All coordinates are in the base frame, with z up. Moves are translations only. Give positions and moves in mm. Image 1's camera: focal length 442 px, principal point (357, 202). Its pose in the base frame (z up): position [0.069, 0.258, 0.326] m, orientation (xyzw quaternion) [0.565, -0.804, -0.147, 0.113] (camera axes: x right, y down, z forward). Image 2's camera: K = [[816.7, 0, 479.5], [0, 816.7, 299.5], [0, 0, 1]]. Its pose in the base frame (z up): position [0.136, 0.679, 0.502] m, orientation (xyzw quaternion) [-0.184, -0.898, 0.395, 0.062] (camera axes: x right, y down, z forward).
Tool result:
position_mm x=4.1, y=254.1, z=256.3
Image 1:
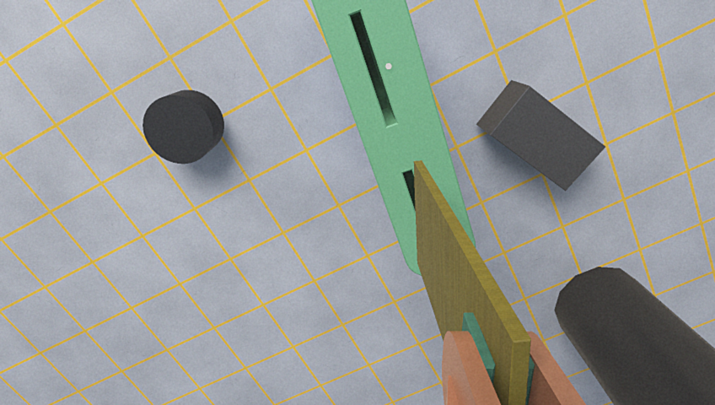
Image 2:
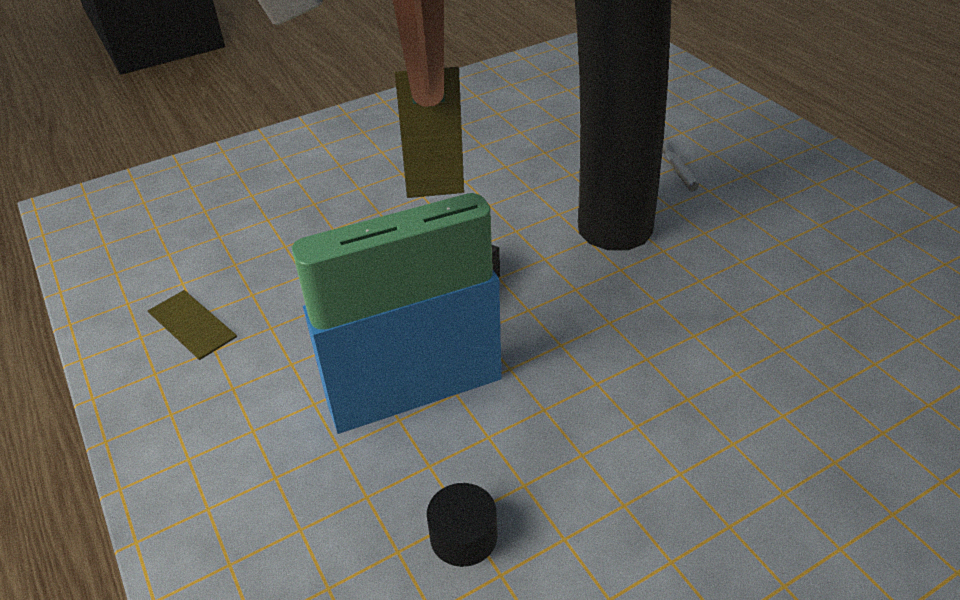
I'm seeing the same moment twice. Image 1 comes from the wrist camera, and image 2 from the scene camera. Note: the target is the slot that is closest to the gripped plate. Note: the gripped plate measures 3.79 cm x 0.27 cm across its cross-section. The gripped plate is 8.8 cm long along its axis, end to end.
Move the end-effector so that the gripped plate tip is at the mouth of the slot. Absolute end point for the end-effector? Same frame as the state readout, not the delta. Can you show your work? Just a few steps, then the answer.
Now at x=4.1, y=254.1, z=256.3
Move by x=-10.3, y=-1.0, z=-18.9
x: 4.1 - 10.3 = -6.2
y: 254.1 - 1.0 = 253.1
z: 256.3 - 18.9 = 237.4
Final answer: x=-6.2, y=253.1, z=237.4
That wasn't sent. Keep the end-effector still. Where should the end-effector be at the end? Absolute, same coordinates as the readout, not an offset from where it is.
x=4.1, y=254.1, z=256.3
